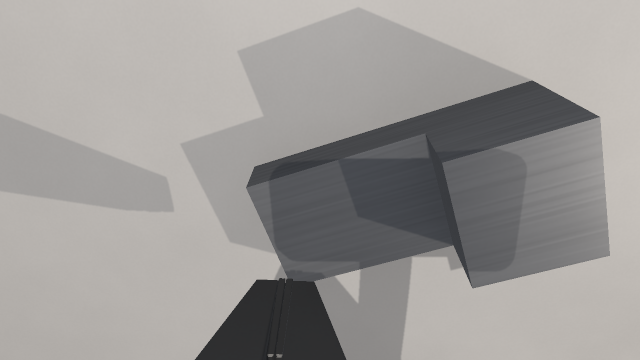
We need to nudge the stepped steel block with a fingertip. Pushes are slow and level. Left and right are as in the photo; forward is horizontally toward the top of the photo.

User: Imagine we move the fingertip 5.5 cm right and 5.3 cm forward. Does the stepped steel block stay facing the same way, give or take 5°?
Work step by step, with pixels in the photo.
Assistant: The push goes from (286, 294) to (523, 112).
In the photo, it goes mostly right.
The center of mass is at (438, 190). Projected to the push's height, it's at (453, 221).
The push's line passes above the center of mass.
Pushing right, above the center of mass, turns it clockwise.
Answer: No
